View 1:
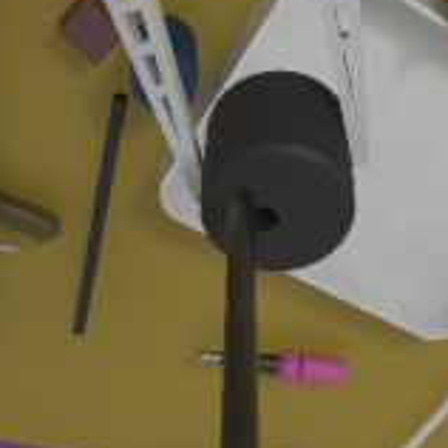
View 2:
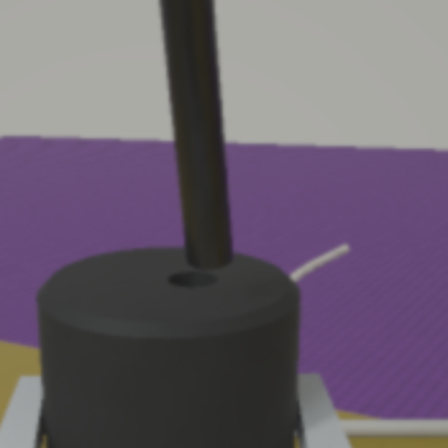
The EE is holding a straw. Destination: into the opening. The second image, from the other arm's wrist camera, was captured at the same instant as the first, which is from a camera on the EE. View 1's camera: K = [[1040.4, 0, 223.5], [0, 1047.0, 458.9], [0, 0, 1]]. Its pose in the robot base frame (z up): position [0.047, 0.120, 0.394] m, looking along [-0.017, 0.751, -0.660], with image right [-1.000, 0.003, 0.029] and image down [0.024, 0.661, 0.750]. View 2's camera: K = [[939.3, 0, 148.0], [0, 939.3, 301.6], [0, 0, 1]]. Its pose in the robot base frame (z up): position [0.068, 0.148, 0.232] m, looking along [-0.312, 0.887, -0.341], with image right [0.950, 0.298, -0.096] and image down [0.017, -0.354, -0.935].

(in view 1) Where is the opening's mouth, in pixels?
[263, 218]
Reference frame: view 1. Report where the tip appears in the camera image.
[242, 200]
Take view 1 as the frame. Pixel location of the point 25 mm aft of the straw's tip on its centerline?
[241, 248]
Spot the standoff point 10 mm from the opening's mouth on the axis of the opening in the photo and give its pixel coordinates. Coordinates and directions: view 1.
[262, 246]
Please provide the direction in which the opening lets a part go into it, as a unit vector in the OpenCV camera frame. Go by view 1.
[0.04, -0.77, 0.63]
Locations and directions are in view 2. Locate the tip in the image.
[210, 257]
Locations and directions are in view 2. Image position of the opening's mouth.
[192, 279]
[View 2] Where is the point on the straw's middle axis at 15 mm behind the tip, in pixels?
[200, 148]
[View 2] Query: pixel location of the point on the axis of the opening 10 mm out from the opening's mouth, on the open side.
[192, 209]
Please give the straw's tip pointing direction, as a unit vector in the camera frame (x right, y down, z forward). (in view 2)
[0.11, 0.84, 0.54]
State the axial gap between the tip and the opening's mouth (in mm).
6.3
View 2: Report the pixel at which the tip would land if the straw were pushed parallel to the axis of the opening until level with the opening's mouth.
[209, 305]
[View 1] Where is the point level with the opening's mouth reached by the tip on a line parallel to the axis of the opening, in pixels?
[242, 183]
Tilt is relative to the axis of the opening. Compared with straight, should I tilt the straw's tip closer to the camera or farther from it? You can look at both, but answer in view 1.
Closer to the camera.
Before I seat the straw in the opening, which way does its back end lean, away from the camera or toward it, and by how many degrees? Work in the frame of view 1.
Toward the camera, by 14 degrees.
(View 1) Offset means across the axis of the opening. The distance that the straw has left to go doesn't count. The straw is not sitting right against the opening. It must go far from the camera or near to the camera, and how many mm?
Far from the camera, by 9.8 mm.
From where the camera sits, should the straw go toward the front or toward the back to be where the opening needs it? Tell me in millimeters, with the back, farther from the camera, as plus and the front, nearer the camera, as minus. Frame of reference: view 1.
+9.8 mm
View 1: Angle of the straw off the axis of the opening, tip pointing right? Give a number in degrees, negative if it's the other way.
-1
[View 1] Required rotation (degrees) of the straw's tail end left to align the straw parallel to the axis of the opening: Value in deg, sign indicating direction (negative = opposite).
1
